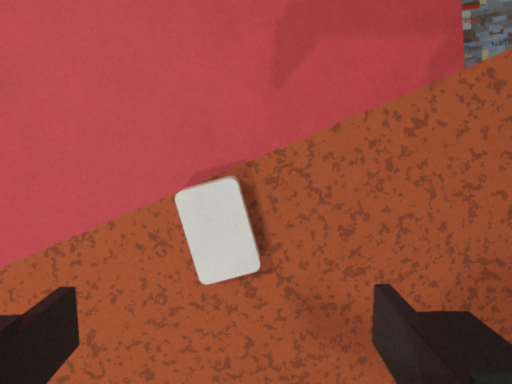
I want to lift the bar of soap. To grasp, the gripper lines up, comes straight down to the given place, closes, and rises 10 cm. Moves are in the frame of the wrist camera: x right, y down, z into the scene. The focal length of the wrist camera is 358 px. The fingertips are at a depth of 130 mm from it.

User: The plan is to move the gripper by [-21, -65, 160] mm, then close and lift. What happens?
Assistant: A finger catches its edge, and pushes it aside.

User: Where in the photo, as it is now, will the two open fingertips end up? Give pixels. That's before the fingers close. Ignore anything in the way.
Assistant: [150, 166] and [282, 166]

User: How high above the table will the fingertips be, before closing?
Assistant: 18 mm

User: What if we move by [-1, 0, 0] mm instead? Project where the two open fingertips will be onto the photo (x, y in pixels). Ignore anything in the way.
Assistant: [77, 315] and [369, 312]

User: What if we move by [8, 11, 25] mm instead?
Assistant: [126, 319] and [371, 317]

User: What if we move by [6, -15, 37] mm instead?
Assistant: [131, 255] and [359, 254]
